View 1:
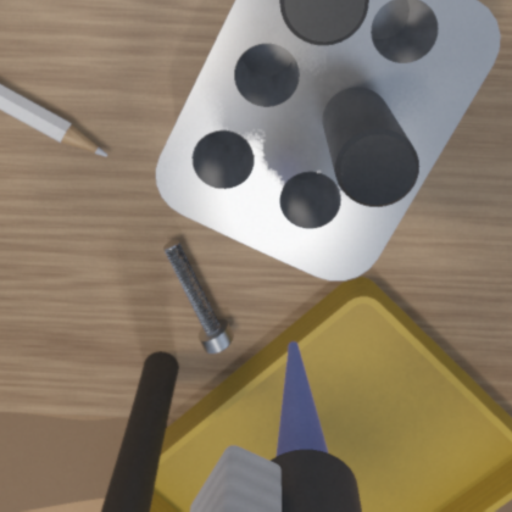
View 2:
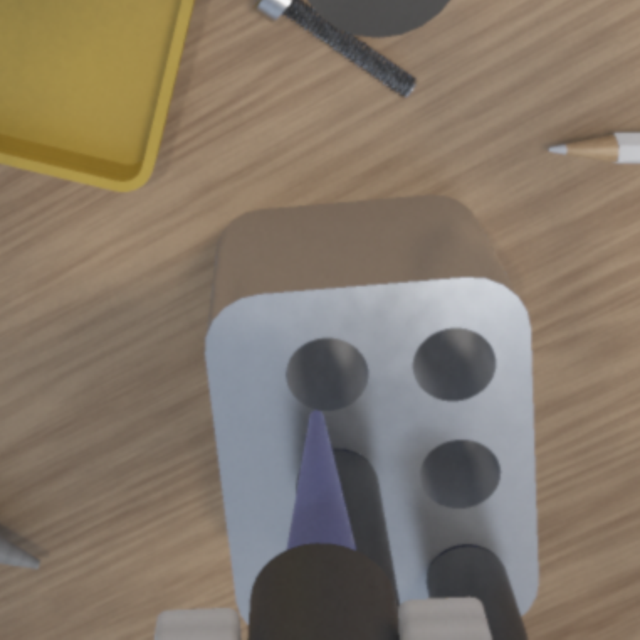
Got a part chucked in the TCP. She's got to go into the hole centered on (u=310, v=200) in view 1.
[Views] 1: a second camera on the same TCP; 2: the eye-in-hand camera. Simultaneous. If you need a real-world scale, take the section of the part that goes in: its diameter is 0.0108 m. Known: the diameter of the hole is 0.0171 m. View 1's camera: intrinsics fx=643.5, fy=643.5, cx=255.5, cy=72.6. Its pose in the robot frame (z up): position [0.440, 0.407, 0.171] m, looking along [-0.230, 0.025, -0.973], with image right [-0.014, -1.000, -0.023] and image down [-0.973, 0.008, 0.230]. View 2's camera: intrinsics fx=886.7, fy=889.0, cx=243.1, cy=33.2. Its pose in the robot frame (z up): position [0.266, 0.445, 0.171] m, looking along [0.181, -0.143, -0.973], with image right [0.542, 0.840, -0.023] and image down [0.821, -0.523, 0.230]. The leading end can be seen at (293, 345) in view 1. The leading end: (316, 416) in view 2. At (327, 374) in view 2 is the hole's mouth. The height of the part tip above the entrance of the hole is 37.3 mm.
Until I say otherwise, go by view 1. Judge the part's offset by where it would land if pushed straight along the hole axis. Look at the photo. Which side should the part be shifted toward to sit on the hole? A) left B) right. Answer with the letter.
B
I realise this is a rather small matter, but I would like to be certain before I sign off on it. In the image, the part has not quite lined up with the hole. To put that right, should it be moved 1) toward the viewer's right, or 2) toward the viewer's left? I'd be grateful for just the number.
1
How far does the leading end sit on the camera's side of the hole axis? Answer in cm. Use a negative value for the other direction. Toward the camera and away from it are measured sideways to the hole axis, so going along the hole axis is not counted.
-1.7
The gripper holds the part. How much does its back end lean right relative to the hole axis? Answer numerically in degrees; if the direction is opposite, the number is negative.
1
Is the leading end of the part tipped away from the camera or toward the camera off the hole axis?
Toward
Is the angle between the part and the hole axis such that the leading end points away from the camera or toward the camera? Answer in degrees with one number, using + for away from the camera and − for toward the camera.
-2
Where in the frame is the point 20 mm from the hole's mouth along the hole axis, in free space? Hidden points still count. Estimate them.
(315, 236)
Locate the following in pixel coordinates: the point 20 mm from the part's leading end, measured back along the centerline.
(299, 416)
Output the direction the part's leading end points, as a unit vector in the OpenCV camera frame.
[0.00, -0.27, 0.96]
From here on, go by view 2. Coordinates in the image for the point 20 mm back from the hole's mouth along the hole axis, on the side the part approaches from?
(334, 440)
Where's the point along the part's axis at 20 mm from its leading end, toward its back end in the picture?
(319, 507)
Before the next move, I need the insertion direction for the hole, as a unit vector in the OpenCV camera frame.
[0.02, -0.23, 0.97]
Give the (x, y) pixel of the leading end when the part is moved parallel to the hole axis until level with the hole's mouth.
(306, 295)
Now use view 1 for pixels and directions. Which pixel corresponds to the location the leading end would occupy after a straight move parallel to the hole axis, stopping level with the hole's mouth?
(288, 259)
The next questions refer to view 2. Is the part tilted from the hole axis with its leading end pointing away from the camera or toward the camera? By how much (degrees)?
1° away
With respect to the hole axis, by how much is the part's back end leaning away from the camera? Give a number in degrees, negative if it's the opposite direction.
-1
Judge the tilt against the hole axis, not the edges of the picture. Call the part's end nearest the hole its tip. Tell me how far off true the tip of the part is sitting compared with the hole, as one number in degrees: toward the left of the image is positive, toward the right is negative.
-2°
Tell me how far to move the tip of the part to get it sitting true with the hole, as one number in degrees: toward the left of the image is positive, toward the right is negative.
2°
